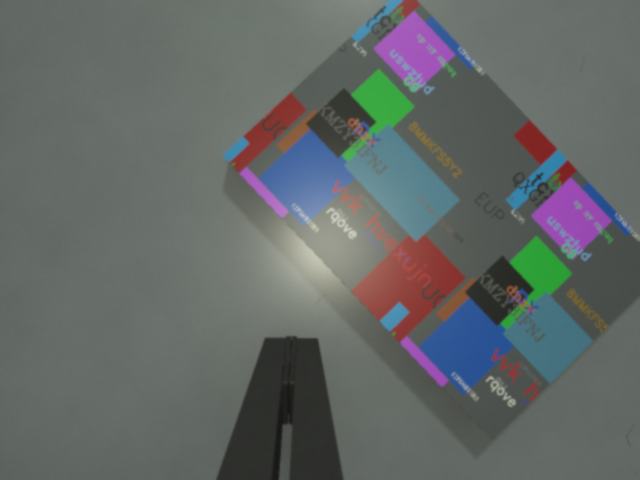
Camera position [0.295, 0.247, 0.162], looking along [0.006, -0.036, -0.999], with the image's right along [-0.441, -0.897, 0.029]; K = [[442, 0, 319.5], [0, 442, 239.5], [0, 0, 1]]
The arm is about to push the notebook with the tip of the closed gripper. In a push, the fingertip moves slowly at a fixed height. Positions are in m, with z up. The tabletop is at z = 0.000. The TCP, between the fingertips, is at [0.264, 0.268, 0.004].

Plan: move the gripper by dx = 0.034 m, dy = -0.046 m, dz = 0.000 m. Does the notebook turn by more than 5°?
Yes.
